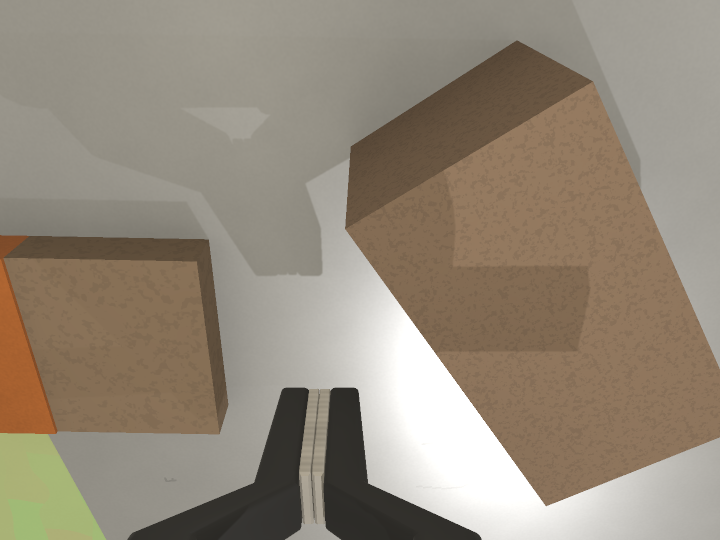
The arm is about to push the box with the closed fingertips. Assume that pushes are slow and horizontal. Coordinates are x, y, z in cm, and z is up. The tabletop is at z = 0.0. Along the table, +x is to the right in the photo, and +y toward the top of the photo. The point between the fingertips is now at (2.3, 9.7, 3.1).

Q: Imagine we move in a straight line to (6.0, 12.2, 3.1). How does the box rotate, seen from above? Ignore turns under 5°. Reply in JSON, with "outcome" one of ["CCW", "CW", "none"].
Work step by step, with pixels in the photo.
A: The push goes from (321, 412) to (495, 320).
In the photo, it goes mostly right.
The center of mass is at (531, 275). Projected to the push's height, it's at (541, 294).
The push's line passes through the center of mass.
Pushing right, through the center of mass, slides it with almost no turn.
Answer: {"outcome": "none"}
